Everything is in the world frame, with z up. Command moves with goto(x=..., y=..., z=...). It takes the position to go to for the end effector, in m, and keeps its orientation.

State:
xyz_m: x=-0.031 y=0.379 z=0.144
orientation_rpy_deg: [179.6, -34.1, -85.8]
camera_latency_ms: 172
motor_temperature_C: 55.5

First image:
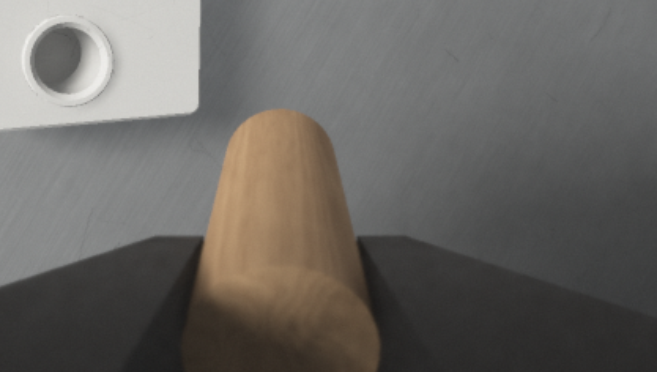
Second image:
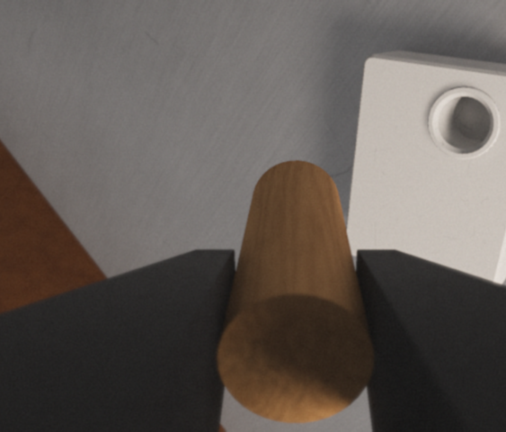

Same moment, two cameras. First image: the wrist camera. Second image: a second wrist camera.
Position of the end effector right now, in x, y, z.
x=-0.031 y=0.379 z=0.144
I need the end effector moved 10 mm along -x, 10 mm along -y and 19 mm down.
goto(x=-0.041, y=0.369, z=0.125)
